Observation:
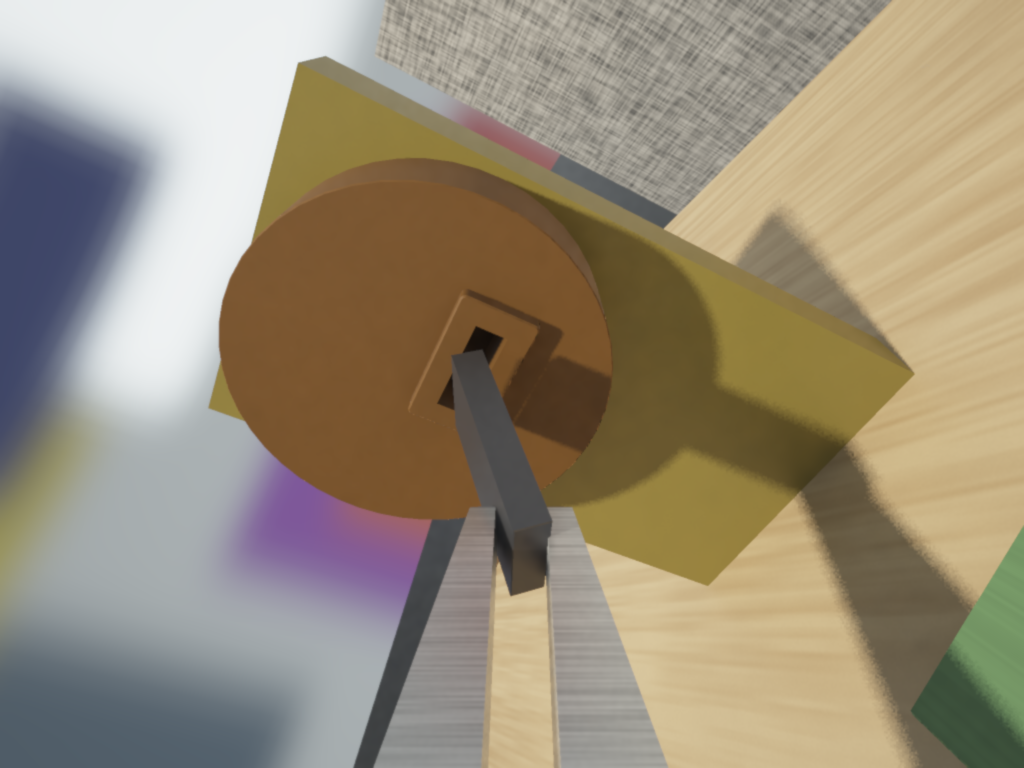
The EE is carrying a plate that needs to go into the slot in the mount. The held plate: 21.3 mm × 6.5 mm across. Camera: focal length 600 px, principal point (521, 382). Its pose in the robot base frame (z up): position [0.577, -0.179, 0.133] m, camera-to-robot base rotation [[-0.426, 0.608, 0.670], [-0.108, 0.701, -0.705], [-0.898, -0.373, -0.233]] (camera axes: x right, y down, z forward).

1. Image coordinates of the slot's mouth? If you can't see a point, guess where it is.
(471, 372)
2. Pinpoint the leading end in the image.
(468, 388)
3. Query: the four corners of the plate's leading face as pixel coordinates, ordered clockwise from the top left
(450, 354), (482, 349), (483, 419), (455, 424)
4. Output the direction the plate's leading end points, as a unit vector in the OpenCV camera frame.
[-0.30, -0.67, 0.68]
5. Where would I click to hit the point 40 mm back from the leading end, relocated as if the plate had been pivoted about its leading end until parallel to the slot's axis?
(449, 522)
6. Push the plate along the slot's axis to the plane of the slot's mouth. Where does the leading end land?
(469, 375)
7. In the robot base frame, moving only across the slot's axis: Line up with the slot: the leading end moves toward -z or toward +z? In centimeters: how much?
+z, 0.01 cm
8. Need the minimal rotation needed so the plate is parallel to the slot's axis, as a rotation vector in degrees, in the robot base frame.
[21, 5, 3]
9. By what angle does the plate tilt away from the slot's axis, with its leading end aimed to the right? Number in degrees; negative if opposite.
-19.3
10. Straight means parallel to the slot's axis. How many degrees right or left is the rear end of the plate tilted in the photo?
19.3° right.
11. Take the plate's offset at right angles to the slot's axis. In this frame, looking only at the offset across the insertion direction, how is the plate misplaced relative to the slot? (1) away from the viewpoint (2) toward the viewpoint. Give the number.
1
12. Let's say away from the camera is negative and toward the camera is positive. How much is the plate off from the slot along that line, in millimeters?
-0.9 mm
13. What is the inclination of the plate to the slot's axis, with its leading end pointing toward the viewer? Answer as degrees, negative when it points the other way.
9.5
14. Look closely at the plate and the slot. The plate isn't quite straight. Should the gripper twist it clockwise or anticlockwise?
clockwise
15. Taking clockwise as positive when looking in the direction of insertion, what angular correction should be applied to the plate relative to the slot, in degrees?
26.1°
